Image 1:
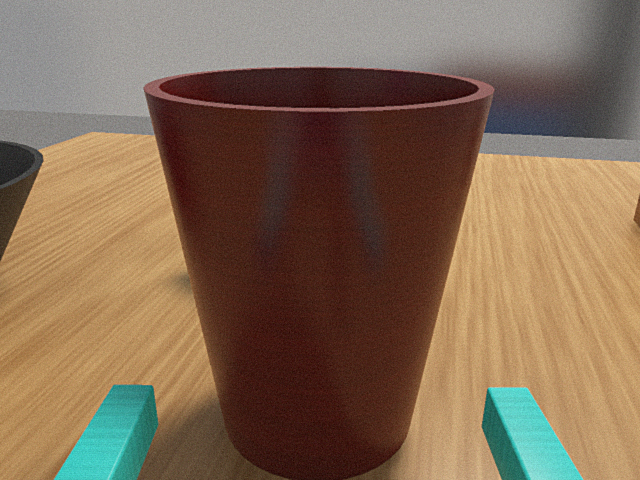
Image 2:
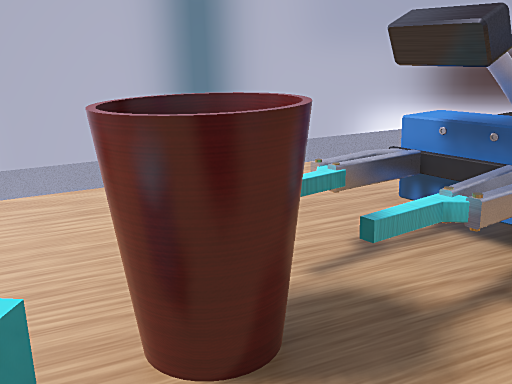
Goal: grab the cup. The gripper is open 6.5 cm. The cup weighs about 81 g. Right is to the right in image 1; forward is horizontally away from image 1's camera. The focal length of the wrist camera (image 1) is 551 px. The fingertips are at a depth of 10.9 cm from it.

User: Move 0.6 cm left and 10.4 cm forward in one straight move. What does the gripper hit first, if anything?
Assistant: The cup

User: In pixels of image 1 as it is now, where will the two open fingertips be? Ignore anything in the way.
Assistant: (217, 220) and (392, 222)

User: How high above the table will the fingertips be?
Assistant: 4.7 cm

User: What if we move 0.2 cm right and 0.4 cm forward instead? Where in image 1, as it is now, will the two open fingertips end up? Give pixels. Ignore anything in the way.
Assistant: (171, 393) and (489, 395)
